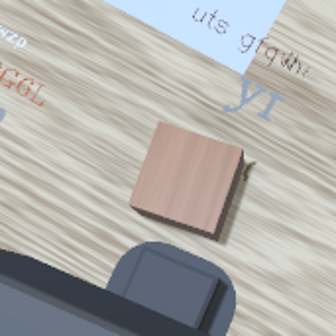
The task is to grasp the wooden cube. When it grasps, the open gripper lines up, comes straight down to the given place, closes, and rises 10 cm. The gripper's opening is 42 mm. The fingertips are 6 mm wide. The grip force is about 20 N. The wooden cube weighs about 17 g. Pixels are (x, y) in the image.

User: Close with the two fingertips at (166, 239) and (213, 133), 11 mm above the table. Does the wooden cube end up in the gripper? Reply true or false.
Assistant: true
